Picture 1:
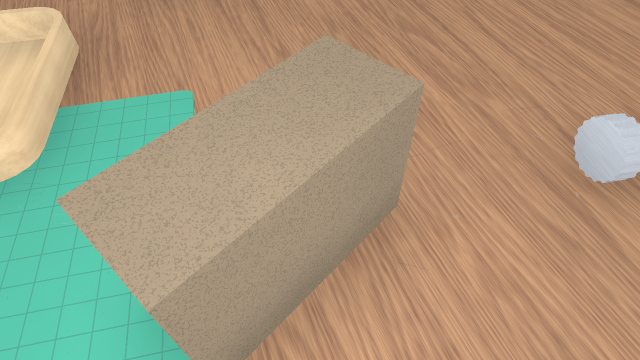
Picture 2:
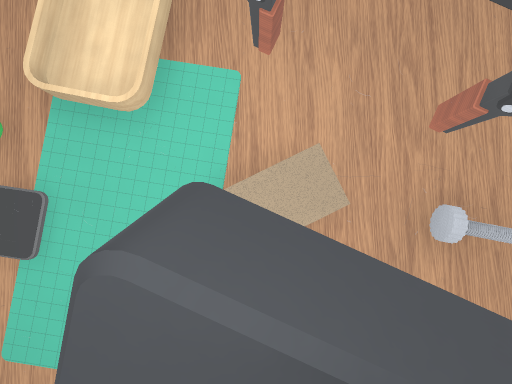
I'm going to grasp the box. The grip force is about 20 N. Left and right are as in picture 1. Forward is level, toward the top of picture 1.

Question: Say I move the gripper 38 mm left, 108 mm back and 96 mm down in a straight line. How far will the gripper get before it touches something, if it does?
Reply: About 115 mm
